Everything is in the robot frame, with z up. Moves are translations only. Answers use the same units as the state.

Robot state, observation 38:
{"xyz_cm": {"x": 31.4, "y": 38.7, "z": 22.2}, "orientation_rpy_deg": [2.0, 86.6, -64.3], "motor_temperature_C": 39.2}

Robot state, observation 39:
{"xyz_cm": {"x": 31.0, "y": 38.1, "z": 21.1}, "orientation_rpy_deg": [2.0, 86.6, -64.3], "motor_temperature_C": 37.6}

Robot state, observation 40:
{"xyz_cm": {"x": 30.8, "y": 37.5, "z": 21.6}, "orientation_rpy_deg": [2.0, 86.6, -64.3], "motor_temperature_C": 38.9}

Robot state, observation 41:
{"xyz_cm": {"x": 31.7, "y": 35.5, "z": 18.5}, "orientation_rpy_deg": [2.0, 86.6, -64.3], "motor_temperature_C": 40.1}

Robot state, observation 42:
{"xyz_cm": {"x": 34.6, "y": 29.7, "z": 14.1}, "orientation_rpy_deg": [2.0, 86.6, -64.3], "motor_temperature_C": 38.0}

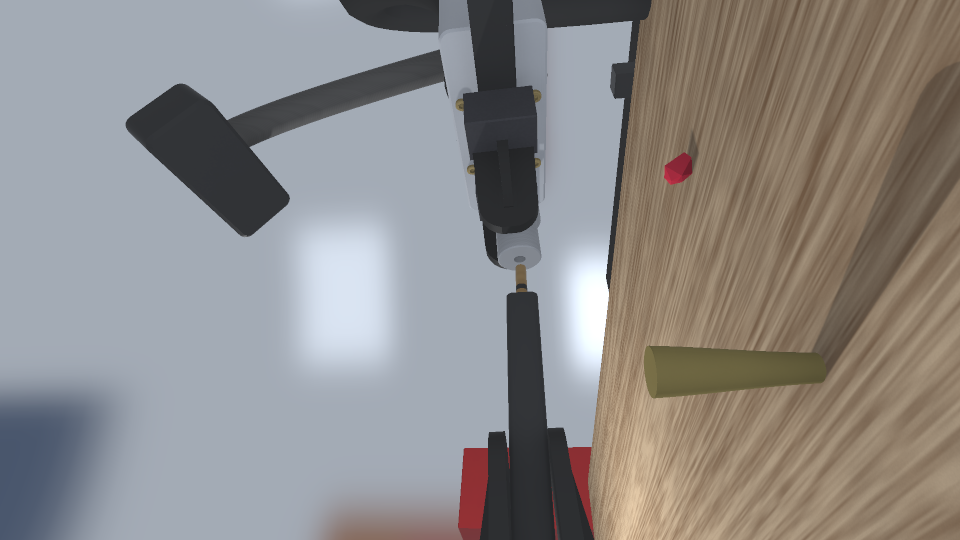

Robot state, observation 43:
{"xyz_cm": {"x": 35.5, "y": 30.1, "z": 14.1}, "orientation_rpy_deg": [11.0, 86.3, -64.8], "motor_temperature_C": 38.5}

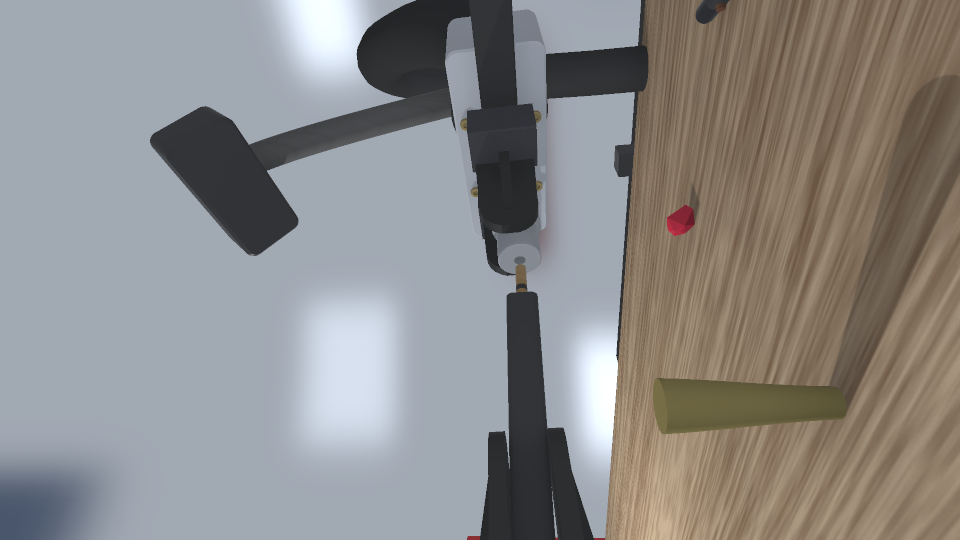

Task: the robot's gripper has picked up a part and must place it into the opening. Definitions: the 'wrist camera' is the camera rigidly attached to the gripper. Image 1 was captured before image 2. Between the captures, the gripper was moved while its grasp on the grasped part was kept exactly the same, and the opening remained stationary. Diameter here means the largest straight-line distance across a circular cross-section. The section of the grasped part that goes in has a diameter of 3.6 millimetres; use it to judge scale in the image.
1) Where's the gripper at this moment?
{"x": 35.5, "y": 30.1, "z": 14.1}
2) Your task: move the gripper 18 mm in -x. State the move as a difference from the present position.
{"x": -1.8, "y": 0.0, "z": 0.0}
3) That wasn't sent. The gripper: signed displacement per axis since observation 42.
{"x": 0.9, "y": 0.4, "z": 0.0}
